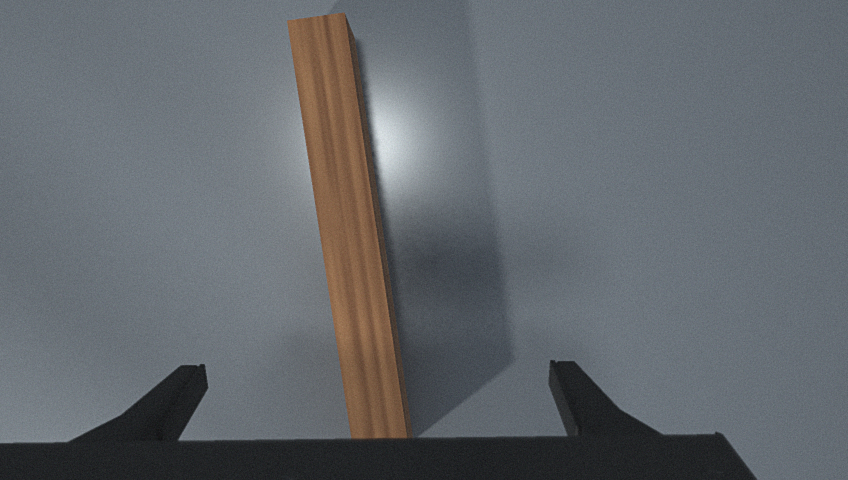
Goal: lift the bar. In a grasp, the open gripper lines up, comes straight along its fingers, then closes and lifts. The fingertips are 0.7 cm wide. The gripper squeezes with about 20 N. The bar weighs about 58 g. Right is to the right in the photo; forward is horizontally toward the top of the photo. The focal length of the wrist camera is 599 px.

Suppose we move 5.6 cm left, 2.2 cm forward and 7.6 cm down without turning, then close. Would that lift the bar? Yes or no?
No

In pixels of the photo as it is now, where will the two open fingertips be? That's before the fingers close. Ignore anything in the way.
[125, 254] and [352, 252]

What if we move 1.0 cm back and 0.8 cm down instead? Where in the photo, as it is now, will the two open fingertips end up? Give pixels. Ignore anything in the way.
[219, 403] and [541, 399]

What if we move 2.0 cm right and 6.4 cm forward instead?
[285, 108] and [637, 106]

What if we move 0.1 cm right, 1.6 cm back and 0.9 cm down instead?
[226, 427] and [545, 423]

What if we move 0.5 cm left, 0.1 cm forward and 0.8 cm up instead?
[174, 381] and [535, 377]

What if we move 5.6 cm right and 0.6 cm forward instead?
[437, 352] and [777, 348]

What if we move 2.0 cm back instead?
[209, 454] and [547, 449]

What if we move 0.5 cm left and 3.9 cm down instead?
[235, 337] and [504, 334]

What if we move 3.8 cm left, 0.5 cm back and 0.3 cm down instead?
[59, 392] and [395, 388]
